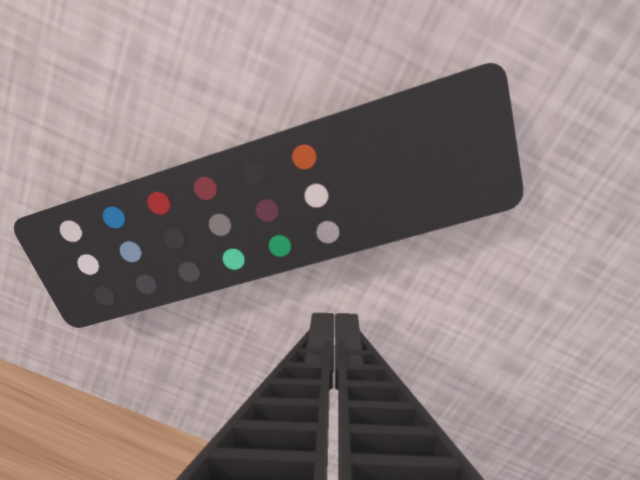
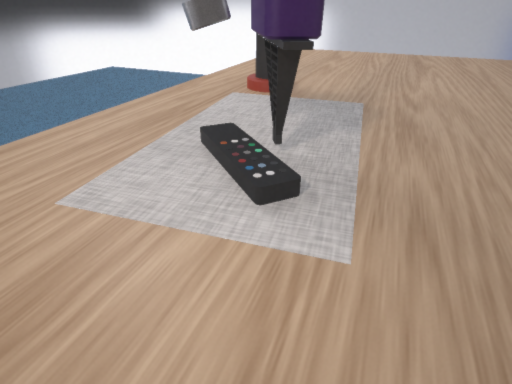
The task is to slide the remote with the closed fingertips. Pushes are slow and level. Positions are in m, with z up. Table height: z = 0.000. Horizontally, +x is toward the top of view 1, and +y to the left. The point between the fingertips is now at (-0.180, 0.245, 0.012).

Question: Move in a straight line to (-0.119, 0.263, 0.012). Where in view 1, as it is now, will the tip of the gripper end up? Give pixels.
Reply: (279, 143)

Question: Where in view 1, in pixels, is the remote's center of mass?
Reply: (261, 208)

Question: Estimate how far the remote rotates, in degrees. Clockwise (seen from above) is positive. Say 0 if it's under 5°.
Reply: -27
